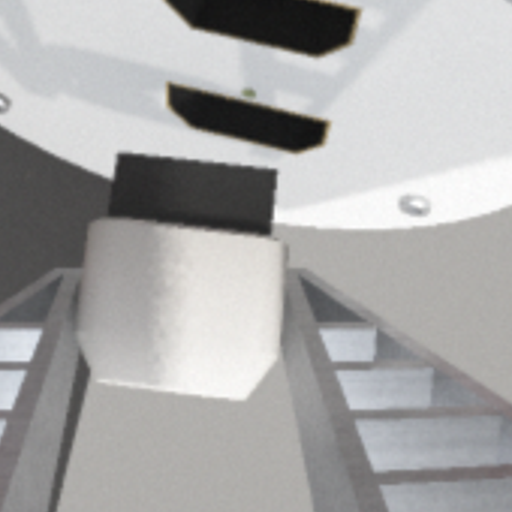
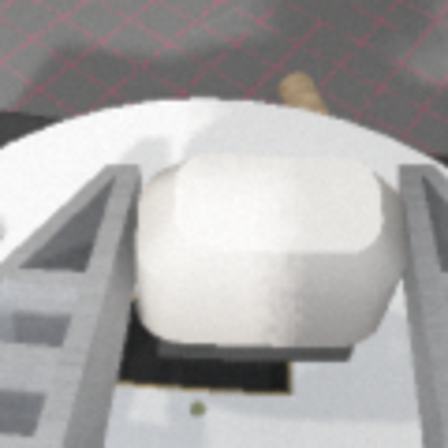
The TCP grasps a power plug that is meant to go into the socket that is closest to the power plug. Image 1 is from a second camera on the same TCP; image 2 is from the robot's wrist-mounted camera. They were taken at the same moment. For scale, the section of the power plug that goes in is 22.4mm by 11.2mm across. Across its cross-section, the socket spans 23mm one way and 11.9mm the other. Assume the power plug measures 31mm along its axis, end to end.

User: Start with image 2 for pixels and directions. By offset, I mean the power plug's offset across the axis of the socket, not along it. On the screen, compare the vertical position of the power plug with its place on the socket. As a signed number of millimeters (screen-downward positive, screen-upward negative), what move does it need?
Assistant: +1.8 mm
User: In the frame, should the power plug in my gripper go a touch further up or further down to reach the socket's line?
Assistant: down
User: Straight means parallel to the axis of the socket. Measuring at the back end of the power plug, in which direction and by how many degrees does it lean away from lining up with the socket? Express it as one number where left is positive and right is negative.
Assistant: +8°
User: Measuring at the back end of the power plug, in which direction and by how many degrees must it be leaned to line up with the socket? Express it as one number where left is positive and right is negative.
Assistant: -8°
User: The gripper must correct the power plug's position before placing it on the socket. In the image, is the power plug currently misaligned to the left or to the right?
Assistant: To the right
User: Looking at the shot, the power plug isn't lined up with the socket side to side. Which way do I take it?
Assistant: Left
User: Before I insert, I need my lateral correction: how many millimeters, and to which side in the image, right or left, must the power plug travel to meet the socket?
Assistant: 4.9 mm, left
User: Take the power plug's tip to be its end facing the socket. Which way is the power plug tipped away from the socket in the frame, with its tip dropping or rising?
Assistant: dropping
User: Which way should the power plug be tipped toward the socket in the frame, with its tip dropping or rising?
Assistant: rising
